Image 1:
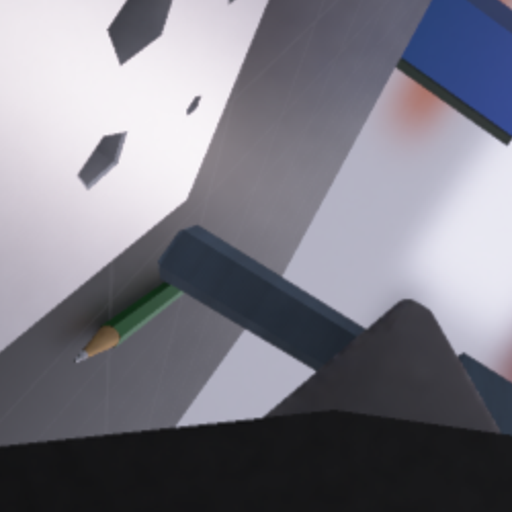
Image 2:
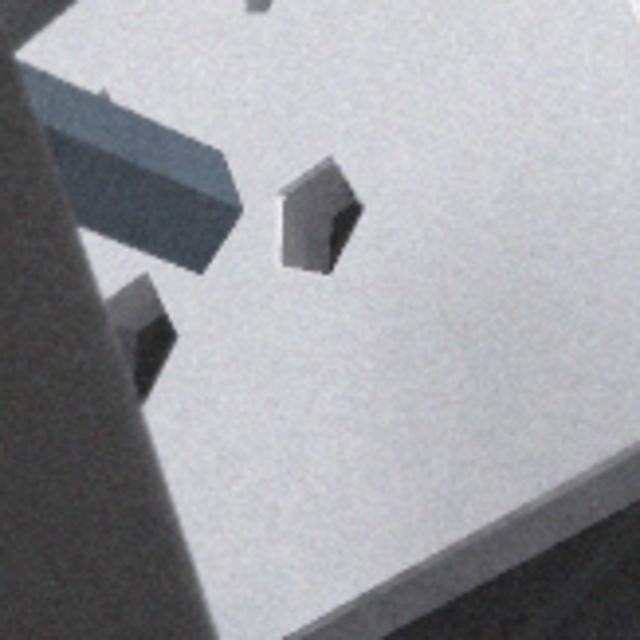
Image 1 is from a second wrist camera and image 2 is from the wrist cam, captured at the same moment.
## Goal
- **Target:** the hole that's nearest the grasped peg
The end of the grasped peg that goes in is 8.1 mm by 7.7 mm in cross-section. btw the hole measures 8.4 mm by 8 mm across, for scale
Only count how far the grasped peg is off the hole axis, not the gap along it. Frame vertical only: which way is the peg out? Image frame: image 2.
Toward the bottom
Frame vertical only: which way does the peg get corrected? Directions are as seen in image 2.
Toward the top
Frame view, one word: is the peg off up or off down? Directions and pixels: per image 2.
down
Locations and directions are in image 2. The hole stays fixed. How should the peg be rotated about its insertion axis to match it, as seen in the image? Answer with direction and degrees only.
counterclockwise 9 degrees
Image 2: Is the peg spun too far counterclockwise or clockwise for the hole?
Clockwise
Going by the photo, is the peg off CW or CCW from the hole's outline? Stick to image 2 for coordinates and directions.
It's off 9° CW.
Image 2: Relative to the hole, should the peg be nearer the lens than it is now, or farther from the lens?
Farther
